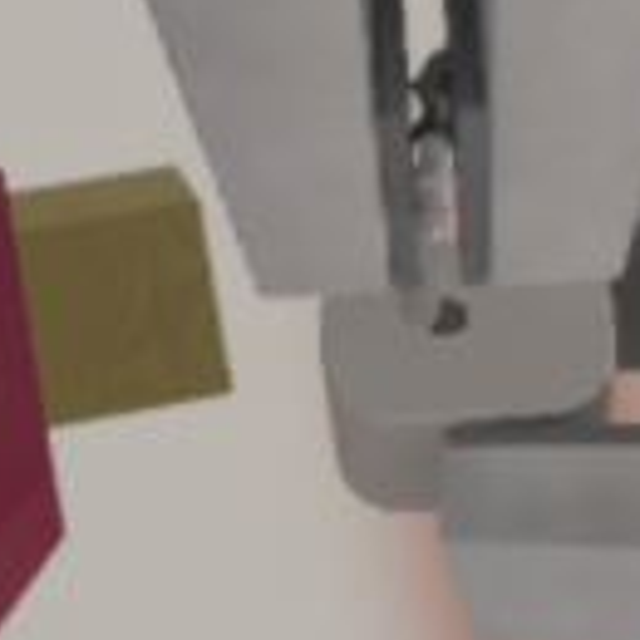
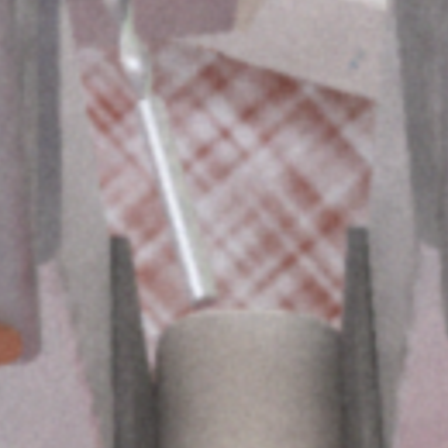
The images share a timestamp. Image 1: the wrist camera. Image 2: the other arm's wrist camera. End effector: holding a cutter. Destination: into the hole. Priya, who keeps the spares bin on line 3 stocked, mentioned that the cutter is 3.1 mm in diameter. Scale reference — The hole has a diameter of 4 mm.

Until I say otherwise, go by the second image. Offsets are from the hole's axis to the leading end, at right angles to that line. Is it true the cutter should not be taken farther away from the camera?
Yes
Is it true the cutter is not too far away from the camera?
No
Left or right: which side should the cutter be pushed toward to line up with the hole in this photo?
right
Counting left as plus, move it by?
-4.7 mm
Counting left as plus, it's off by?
4.7 mm
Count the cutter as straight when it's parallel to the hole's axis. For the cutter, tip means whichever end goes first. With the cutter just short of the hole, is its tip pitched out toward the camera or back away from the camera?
Back away from the camera
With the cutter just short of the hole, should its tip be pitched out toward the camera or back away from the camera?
Out toward the camera
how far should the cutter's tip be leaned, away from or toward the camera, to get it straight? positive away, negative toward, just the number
-4°
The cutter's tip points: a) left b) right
b
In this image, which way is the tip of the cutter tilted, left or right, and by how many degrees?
Right, 14 degrees
